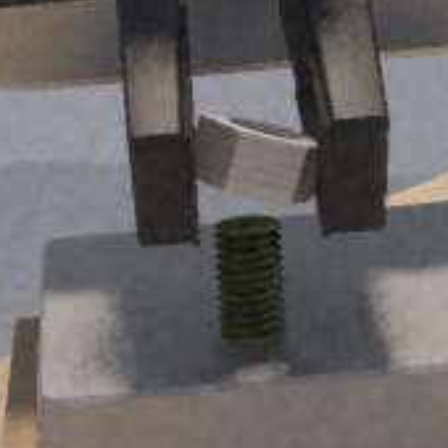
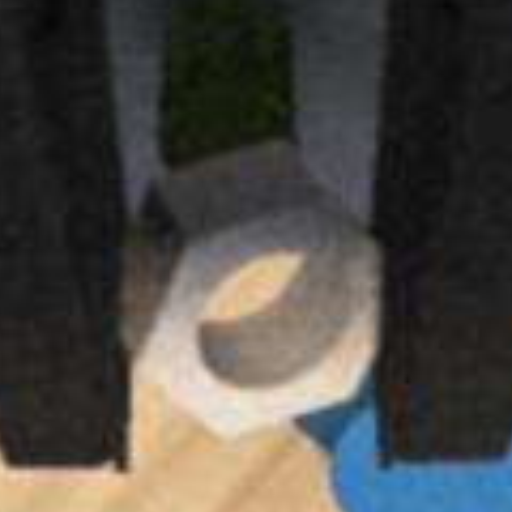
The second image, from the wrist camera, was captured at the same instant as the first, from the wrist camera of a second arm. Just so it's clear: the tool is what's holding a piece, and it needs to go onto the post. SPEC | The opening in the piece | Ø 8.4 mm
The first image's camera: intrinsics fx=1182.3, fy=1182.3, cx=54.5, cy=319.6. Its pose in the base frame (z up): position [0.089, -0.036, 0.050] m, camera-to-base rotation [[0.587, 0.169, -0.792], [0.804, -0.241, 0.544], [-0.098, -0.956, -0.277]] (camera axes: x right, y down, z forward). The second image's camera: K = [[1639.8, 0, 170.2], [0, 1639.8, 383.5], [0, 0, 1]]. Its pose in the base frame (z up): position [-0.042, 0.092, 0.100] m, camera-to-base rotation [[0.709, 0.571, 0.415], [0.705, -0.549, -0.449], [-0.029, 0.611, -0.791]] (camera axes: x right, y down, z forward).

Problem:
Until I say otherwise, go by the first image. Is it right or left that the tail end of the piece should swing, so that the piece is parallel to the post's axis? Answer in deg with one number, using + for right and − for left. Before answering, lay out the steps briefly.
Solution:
Leading end at (247, 188)
10 mm back along its center line: (272, 100)
If it were straight, that would be at (242, 98)
The difference has a component of 30.1 px right
At about 9.23 px/mm, that's 30.1 / 9.23 = 3.3 mm
Its tail end leans asin(3.3 / 10) = 19° that way, so its leading end points left
So: -19
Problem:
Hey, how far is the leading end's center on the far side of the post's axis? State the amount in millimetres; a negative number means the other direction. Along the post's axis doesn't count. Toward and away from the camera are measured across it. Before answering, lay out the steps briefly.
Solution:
The first image: leading end at (247, 188), post at (246, 221)
The second image: leading end at (231, 255), post at (226, 148)
Let g be the gap along the axis, d the offset away from the first image's camera, and s the offset to the right in the first image
s ≈ 0.3 mm
In the first image it looks 3.8 mm out along the axis: 0.98 g + 0.21 d = 3.8
In the second image it looks 5.8 mm out along the axis: 0.49 g - 0.87 d = 5.8
Solving: g = 4.7 mm, d = -4.0 mm
So: -4.0
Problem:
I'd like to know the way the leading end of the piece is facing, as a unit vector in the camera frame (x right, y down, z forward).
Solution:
[-0.23, 0.92, 0.31]
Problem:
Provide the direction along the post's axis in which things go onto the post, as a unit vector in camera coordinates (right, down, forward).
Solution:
[0.10, 0.96, 0.28]
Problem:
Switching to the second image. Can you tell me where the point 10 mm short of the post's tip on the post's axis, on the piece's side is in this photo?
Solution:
(226, 247)
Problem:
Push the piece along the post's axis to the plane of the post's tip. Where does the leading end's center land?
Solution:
(231, 209)
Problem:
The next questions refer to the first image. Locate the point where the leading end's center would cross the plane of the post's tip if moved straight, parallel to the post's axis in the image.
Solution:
(249, 229)
